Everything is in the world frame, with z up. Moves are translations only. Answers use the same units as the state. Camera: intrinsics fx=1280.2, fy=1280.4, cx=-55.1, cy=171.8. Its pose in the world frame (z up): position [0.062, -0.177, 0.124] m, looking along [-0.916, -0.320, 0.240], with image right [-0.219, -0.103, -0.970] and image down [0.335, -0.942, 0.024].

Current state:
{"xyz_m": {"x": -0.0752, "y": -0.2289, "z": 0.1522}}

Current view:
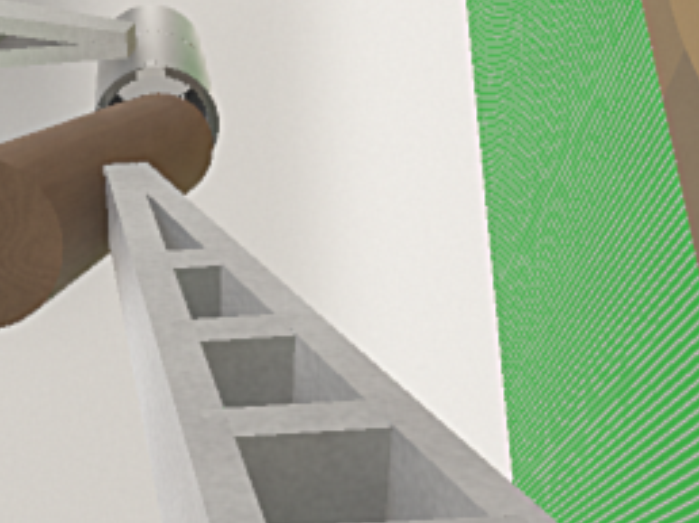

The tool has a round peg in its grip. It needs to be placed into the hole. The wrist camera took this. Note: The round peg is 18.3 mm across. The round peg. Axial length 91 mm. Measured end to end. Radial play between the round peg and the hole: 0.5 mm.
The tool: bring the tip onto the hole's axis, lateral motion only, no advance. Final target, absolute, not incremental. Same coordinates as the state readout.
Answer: {"x": -0.0752, "y": -0.2311, "z": 0.1525}
